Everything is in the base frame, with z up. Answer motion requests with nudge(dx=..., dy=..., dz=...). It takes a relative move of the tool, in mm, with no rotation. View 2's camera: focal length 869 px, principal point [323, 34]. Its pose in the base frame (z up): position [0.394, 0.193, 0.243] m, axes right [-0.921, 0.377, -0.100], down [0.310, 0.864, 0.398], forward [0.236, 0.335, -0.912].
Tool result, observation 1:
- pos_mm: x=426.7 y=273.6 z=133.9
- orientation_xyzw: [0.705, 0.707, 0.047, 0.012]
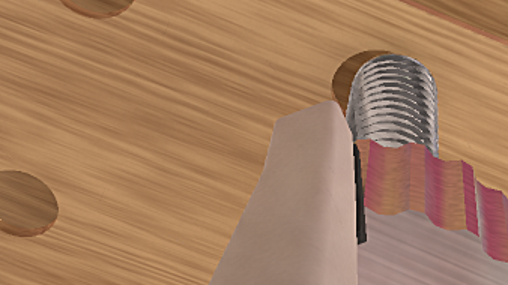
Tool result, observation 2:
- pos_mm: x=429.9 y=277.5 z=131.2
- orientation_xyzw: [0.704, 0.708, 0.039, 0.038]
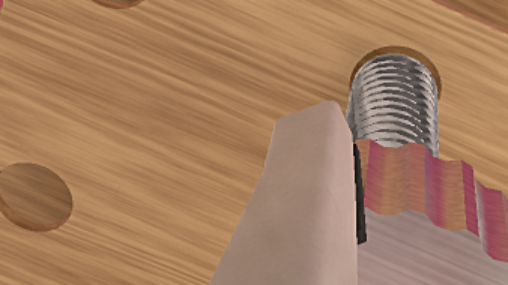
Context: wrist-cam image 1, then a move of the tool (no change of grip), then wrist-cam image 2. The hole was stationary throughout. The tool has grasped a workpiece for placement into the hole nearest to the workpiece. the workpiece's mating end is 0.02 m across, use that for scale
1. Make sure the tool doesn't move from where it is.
nudge(dx=0.0, dy=0.0, dz=0.0)
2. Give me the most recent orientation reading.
[0.704, 0.708, 0.039, 0.038]
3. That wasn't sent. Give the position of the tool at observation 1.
x=426.7 y=273.6 z=133.9
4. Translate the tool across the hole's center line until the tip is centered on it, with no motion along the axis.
nudge(dx=-0.1, dy=0.5, dz=0.0)
